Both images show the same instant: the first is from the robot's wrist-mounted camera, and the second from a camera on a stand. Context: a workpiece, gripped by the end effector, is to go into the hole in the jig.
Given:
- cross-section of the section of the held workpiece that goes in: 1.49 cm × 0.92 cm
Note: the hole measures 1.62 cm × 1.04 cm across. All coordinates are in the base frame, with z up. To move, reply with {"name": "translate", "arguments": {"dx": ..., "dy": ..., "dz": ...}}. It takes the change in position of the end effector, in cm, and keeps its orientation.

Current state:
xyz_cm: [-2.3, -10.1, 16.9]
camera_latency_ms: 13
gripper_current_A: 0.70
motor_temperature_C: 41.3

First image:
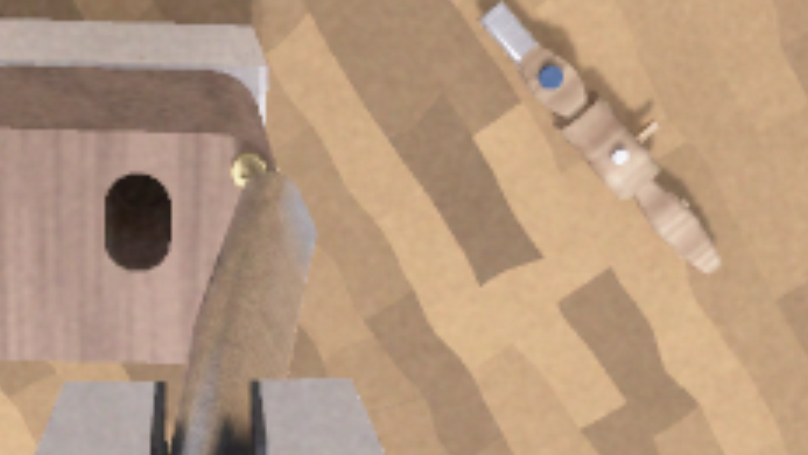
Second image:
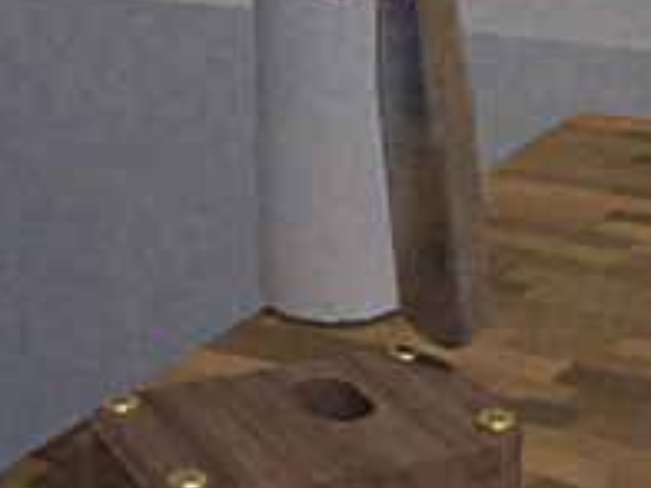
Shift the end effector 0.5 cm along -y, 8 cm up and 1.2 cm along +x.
{"name": "translate", "arguments": {"dx": 1.2, "dy": -0.5, "dz": 8.0}}

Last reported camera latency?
13 ms
